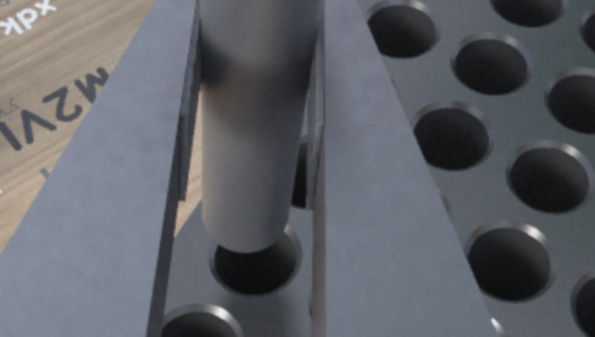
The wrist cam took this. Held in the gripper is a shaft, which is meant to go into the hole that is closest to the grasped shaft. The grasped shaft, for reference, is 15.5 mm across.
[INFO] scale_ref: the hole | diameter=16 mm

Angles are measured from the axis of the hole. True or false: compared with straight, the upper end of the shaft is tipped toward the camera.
True
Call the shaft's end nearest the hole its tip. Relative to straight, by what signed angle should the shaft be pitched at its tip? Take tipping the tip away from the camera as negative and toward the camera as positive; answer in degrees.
+8°
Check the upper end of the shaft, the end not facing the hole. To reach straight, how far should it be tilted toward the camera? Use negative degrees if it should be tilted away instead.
-8°
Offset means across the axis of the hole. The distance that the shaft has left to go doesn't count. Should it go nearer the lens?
No
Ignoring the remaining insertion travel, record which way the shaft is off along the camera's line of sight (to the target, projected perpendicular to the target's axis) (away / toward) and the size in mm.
Toward, 2 mm
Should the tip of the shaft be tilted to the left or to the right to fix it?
The tip should be tilted to the right.
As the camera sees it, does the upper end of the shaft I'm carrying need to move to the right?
No
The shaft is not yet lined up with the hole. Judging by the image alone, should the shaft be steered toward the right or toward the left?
Toward the right
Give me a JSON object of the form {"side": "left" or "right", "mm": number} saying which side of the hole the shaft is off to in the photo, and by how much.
{"side": "left", "mm": 1}
